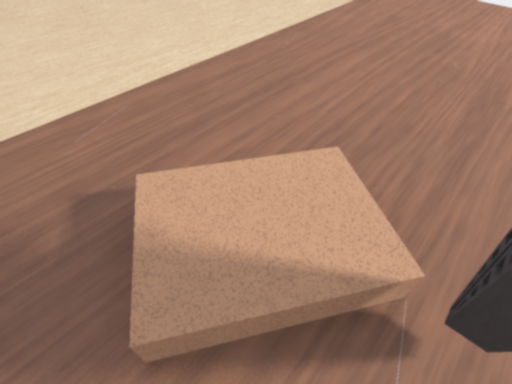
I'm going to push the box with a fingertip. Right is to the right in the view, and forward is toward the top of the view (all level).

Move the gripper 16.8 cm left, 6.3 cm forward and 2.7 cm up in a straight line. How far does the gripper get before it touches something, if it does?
About 1.9 cm
